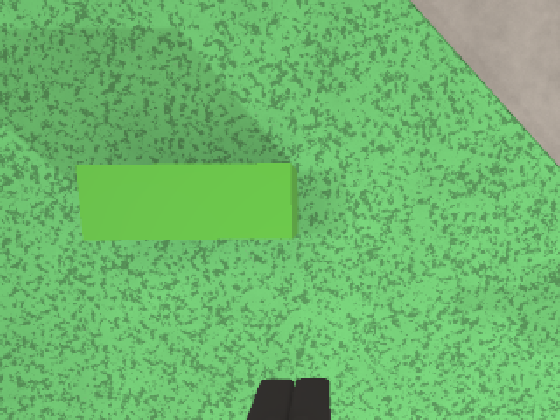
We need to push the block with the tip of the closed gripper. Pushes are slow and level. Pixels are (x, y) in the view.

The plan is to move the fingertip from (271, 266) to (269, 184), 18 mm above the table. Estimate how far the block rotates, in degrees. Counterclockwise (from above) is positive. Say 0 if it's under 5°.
31
